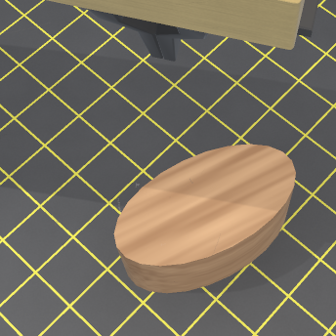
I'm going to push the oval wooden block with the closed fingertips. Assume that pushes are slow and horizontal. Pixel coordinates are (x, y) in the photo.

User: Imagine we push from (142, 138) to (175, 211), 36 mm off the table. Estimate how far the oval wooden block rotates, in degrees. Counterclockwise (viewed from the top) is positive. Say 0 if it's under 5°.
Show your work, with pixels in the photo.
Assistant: In the photo, it goes mostly down.
The center of mass is at (207, 220). Projected to the push's height, it's at (207, 206).
The push's line passes left of the center of mass.
Pushing down, left of the center of mass, turns it counterclockwise.
Answer: 35
